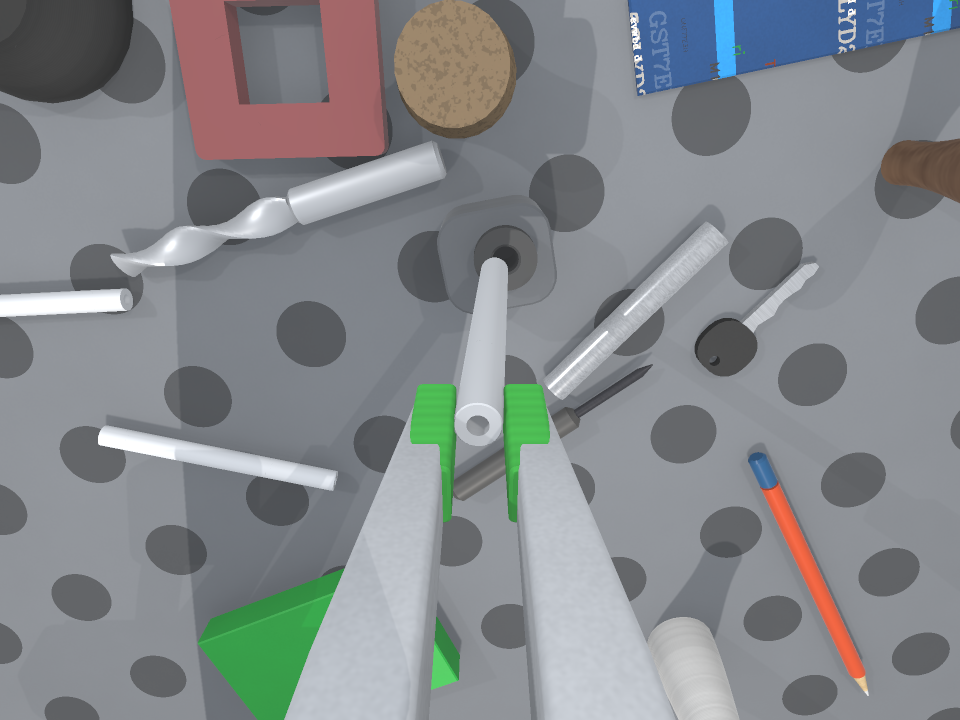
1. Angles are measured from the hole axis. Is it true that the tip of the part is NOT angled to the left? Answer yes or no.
yes

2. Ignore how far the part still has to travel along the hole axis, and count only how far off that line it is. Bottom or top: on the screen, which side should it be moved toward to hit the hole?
top

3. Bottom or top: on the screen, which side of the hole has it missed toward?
bottom

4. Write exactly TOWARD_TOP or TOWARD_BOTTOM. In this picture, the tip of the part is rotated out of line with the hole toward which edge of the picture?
TOWARD_TOP

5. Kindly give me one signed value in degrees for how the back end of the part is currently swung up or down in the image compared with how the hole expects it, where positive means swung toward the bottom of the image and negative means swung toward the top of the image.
+3°

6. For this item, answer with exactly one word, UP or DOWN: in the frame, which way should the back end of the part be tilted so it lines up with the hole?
UP

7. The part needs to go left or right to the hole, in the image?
Right
